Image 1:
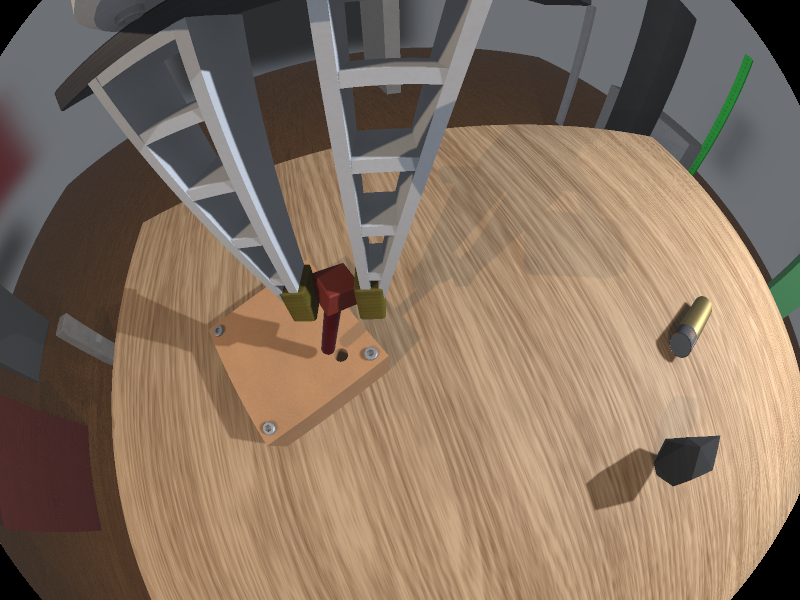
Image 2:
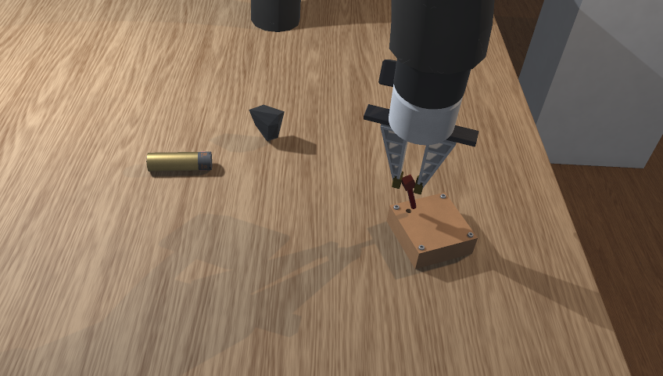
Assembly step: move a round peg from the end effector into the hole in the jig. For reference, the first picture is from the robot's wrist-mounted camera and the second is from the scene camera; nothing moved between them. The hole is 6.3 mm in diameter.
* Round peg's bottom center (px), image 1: (328, 348)
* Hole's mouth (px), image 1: (341, 354)
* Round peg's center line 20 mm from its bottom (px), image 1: (331, 322)
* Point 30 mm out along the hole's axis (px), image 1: (325, 328)
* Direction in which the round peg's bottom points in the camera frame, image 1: [-0.22, 0.61, 0.76]
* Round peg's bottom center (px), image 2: (413, 206)
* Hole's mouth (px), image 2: (408, 210)
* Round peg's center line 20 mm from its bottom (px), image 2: (410, 194)
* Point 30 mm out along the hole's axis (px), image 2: (413, 190)
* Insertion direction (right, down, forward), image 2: [-0.07, 0.72, 0.69]
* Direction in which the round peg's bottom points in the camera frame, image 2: [0.24, 0.64, 0.73]
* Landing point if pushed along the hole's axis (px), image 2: (412, 212)
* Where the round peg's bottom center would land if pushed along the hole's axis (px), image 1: (332, 354)
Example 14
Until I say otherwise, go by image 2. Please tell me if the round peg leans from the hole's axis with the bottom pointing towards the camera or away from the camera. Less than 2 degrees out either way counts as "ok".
Away
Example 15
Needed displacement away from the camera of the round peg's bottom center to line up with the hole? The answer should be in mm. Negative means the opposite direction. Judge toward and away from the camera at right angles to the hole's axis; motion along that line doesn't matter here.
0.5
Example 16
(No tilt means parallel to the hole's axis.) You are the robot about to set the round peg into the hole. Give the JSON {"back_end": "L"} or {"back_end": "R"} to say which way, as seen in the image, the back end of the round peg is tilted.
{"back_end": "L"}
